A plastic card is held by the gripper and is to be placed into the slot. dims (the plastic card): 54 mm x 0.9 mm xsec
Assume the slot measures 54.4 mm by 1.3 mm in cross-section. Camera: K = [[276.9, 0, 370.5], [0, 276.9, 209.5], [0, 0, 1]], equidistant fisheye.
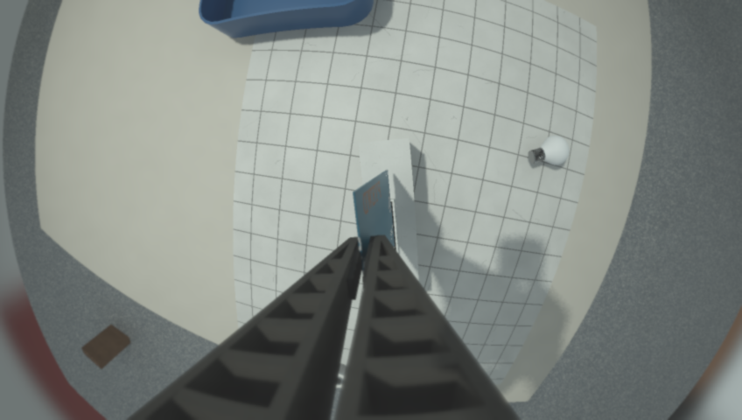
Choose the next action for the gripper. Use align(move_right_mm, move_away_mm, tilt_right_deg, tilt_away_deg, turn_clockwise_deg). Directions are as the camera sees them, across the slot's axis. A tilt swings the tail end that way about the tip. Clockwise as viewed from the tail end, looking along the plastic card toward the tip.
align(1.9, 24.0, 8, 0, 0)
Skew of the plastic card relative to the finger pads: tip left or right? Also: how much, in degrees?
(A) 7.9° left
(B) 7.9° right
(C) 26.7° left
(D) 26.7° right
B
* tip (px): (390, 208)
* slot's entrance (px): (394, 237)
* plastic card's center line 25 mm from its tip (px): (385, 218)
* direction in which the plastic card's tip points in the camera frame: [0.20, -0.24, 0.95]
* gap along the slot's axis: 7.7 mm
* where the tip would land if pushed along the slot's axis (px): (390, 205)
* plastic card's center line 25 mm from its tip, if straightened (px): (390, 217)
